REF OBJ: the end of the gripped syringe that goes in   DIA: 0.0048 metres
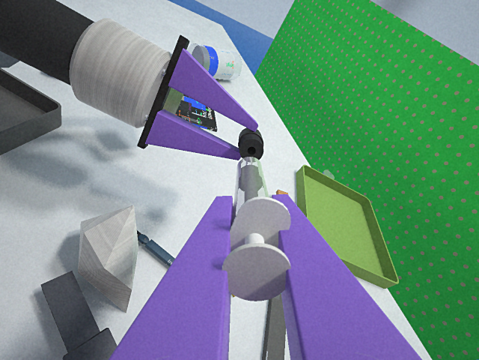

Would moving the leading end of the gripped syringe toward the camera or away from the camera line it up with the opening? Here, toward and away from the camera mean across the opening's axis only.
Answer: Toward
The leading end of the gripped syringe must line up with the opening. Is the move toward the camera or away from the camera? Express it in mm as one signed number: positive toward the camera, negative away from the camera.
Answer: 2.9
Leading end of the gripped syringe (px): (248, 159)
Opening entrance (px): (251, 150)
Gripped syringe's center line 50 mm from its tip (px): (250, 189)
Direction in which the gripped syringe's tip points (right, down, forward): [0.00, -0.37, 0.93]
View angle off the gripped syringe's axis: 17 degrees
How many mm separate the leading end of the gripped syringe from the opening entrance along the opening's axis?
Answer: Unclear from this far: roughly 5 to 23 mm. A closer look would settle it.
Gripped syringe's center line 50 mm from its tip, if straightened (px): (250, 189)
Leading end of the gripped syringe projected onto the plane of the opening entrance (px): (248, 155)
